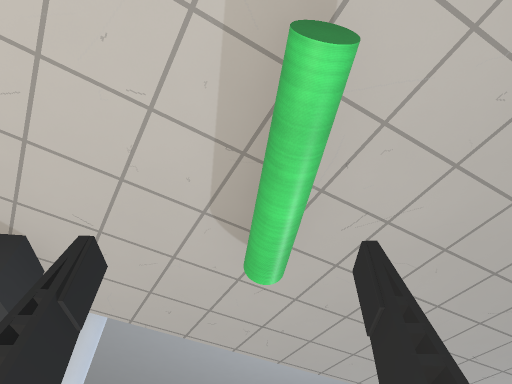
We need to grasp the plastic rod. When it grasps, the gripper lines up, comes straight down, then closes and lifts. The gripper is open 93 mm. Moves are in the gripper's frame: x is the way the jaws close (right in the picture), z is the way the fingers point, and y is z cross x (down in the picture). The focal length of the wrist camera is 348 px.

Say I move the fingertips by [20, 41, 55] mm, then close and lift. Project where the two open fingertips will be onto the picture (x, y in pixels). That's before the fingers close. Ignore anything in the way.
[192, 221] and [358, 224]

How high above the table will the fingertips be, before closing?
27 mm

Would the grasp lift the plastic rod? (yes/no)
no
